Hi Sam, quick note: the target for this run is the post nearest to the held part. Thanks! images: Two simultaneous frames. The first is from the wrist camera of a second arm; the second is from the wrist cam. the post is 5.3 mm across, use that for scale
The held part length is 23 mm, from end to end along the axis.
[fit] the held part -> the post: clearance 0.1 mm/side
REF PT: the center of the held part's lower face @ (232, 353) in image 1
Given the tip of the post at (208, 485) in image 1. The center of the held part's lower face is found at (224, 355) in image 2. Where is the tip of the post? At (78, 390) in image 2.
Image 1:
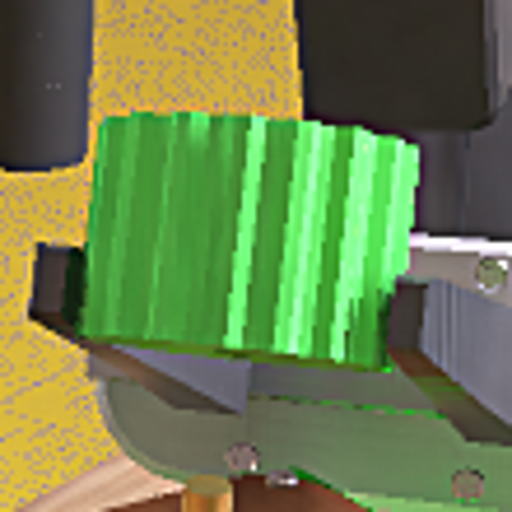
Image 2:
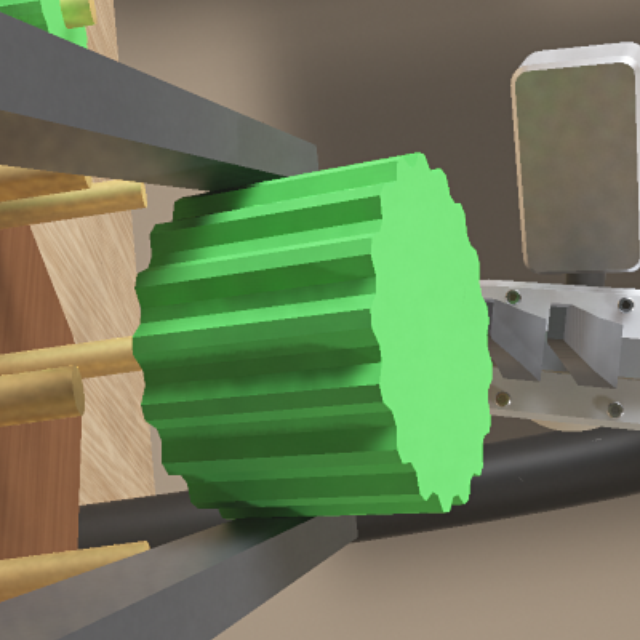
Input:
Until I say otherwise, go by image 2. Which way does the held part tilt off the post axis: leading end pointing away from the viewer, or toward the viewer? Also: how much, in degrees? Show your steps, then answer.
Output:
If it were straight, the held part would be seen about 85° from end-on
It's seen about 61° from end-on
Its back end leans 85 - 61 = 24° toward the viewer, so its leading end points away from the viewer
=> Away, 24°
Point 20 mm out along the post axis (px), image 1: (219, 314)
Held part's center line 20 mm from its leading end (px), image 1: (253, 167)
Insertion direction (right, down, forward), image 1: [0.02, 0.93, 0.37]
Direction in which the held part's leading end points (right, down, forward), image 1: [-0.12, 0.99, -0.03]
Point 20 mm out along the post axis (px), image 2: (269, 363)
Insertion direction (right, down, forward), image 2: [-0.99, 0.14, 0.06]
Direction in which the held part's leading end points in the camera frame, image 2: [-0.88, 0.08, 0.47]
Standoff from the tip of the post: 15.6 mm
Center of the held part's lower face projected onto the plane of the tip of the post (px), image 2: (75, 376)
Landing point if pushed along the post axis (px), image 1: (222, 486)

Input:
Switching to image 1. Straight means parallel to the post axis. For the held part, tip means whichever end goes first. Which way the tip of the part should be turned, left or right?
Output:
It should be turned to the right.

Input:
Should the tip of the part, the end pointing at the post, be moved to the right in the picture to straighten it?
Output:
Yes
